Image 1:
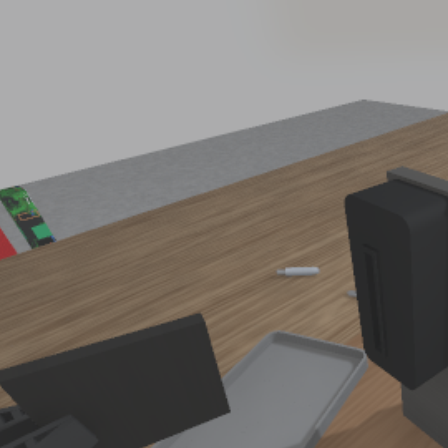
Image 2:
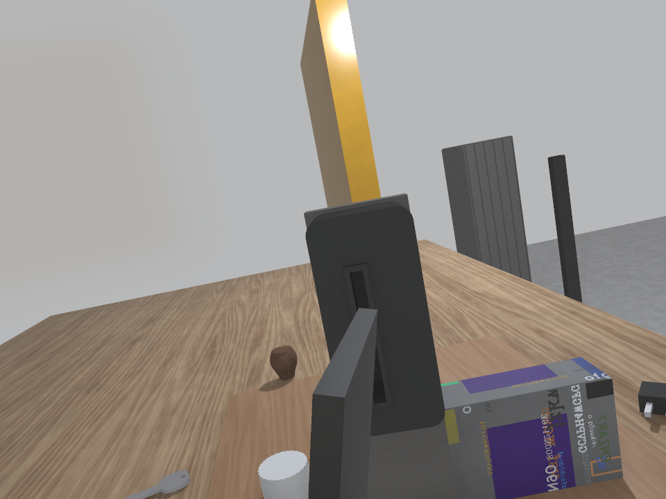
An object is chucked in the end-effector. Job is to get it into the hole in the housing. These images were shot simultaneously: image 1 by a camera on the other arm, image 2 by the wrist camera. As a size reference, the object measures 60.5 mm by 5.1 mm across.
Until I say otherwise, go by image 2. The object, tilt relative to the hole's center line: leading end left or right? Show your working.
Leading end at (362, 414)
30 mm back along its center line: (346, 472)
If it were straight, that would be at (365, 479)
The difference has a component of 17.8 px left
At about 4.52 px/mm, that's 17.8 / 4.52 = 3.9 mm
Its rear end leans asin(3.9 / 30) = 7° that way, so its leading end points right
Answer: right
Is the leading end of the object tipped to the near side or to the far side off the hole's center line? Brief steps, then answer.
Leading end at (362, 414)
30 mm back along its center line: (346, 472)
If it were straight, that would be at (365, 479)
The difference has a component of 6.6 px to the near side
At about 4.14 px/mm, that's 6.6 / 4.14 = 1.6 mm
Its rear end leans asin(1.6 / 30) = 3° that way, so its leading end points to the far side
Answer: far side
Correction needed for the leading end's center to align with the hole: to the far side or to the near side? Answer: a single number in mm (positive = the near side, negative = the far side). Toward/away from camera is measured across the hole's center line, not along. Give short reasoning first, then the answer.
Image 2: leading end at (362, 414), hole at (368, 338)
Image 1: leading end at (217, 368), hole at (373, 306)
Let g be the gap along the axis, d the offset away from image 2's camera, and s the offset to the right in image 2
s ≈ -3.7 mm
In image 2 it looks 20.6 mm out along the axis: 0.33 g + 0.94 d + 0.02 s = 20.6
In image 1 it looks 70.3 mm out along the axis: 0.88 g + 0.35 d - 0.33 s = 70.3
Solving: g = 81.1 mm, d = -6.5 mm
Answer: -6.5
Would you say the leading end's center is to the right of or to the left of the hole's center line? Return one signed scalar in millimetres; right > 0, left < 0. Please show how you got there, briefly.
Leading end at (362, 414), hole at (368, 338)
Gap along the axis ≈ 81.4 mm
Pushed straight in, it lands at (359, 324)
Its miss has a component of 8.5 px left
Scale that way ≈ 2.28 px/mm
Offset = 8.5 / 2.28 = 3.7 mm
Answer: -3.7
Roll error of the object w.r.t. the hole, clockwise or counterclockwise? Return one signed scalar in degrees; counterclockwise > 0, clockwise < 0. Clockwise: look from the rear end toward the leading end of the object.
-13
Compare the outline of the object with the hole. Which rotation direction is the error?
Clockwise
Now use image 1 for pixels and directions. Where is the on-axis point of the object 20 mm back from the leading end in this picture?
(166, 386)
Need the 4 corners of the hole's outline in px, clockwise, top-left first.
(364, 251), (371, 255), (381, 353), (375, 348)
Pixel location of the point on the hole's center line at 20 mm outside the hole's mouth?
(342, 322)
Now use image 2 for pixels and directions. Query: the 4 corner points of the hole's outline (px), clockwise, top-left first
(349, 272), (362, 270), (386, 401), (374, 403)
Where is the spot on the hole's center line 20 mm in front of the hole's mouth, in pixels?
(369, 355)
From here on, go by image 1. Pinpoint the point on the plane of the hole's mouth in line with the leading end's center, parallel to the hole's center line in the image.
(368, 293)
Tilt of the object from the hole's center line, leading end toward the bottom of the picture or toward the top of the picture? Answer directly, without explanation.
down
